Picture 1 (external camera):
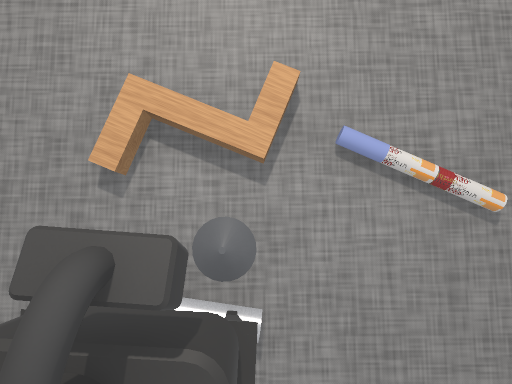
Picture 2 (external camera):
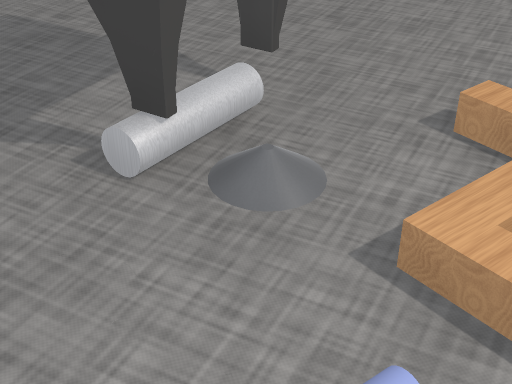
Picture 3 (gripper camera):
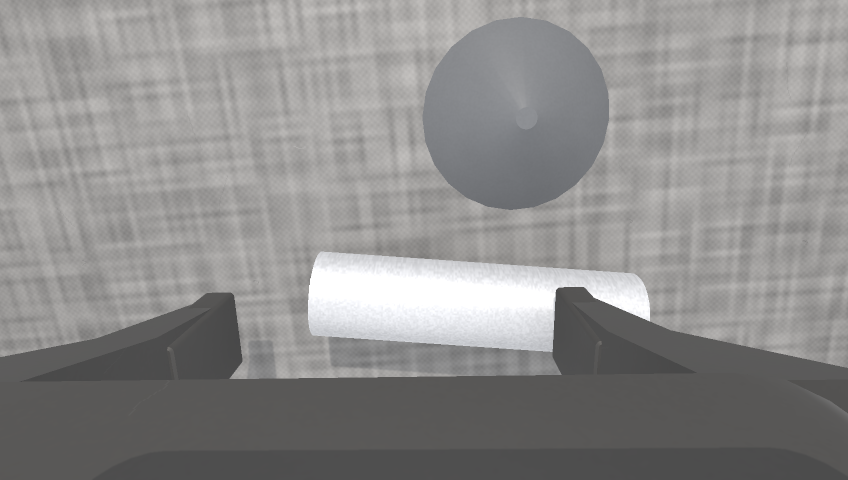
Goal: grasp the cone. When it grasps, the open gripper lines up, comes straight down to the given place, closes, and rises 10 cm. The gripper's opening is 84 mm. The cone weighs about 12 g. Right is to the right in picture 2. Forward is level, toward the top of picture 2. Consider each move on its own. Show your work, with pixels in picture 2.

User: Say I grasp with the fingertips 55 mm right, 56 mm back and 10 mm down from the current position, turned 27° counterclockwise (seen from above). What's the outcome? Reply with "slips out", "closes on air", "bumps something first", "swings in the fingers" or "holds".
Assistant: Open fingertips: (332, 201) and (329, 107)
Their height above the table: 14 mm
Way in: clear.
Between the pads: nothing. They close 9 mm short of it.
Answer: closes on air

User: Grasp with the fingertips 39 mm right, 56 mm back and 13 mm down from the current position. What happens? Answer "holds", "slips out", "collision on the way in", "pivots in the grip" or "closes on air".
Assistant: Open fingertips: (243, 198) and (335, 117)
Their height above the table: 12 mm
Way in: clear.
The fingers overlap it by 4 mm from their tips.
They meet a corner or a slope.
That's too steep for friction to hold.
Answer: slips out
